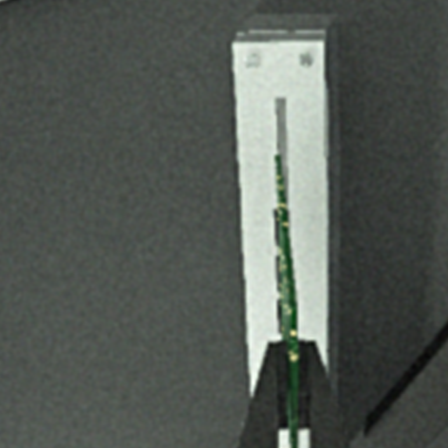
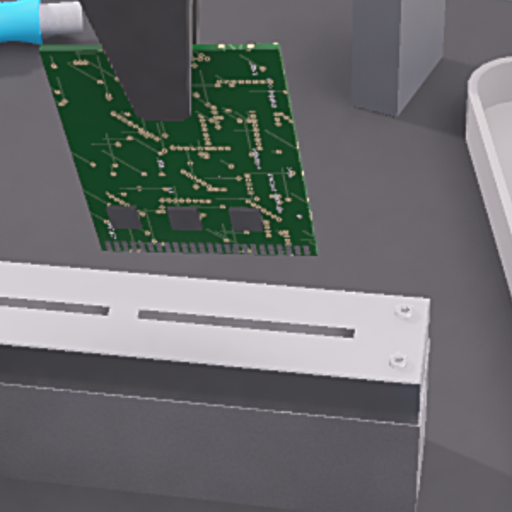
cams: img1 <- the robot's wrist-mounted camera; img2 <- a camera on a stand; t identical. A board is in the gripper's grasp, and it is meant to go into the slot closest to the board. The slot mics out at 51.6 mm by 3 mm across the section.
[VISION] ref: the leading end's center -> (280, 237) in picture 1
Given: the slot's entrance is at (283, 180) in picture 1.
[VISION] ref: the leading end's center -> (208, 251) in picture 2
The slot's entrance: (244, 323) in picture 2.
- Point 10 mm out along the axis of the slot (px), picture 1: (281, 192)
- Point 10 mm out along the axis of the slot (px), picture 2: (243, 295)
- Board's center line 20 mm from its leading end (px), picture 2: (194, 195)
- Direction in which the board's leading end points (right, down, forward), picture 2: [0.21, 0.63, 0.75]
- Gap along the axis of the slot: 24.4 mm
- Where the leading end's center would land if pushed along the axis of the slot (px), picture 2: (213, 321)
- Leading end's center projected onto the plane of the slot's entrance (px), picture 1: (284, 202)

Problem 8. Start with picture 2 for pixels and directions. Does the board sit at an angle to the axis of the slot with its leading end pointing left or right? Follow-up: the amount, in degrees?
6.3° right

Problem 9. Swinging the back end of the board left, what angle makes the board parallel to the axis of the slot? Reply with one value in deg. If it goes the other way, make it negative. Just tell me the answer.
-6.3

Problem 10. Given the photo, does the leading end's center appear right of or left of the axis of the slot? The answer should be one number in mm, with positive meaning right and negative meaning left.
-7.4

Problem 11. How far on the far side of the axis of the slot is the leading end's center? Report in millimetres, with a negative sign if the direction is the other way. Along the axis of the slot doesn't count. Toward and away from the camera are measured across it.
1.2

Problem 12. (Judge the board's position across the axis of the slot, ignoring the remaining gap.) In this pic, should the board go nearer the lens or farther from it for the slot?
Nearer

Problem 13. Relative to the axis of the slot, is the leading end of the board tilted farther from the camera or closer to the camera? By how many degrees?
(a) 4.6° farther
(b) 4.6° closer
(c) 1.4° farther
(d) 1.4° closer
a

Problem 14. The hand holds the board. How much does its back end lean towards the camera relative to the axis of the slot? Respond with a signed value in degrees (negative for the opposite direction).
4.6
